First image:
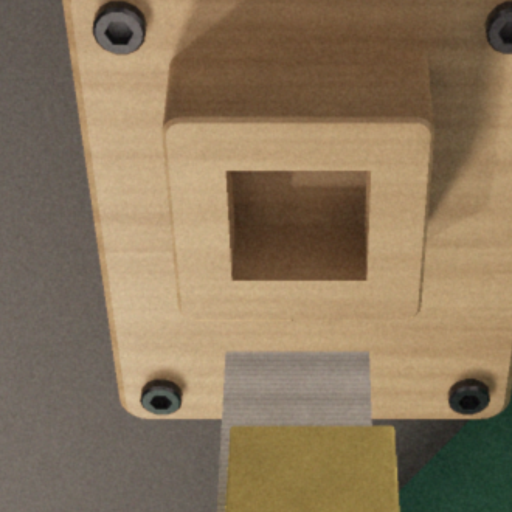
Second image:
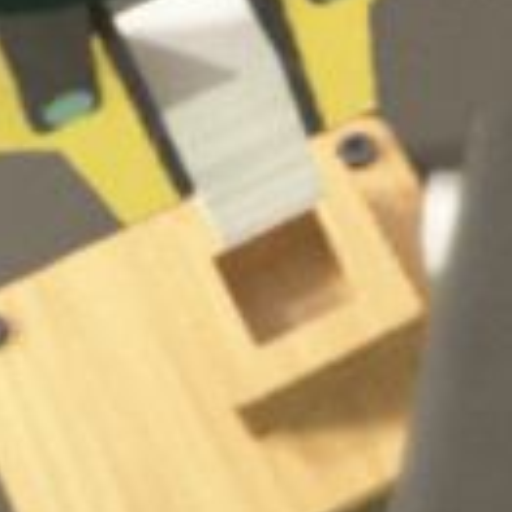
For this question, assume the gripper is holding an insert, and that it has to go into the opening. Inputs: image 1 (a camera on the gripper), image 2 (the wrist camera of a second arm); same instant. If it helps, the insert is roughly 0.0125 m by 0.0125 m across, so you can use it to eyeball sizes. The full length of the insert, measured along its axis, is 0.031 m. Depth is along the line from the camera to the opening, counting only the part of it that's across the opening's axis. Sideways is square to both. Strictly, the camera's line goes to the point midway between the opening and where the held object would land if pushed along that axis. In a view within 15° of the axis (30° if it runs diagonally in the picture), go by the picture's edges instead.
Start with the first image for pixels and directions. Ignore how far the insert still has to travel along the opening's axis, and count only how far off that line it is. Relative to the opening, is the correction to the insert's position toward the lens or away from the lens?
Away from the lens
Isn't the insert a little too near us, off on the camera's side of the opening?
Yes
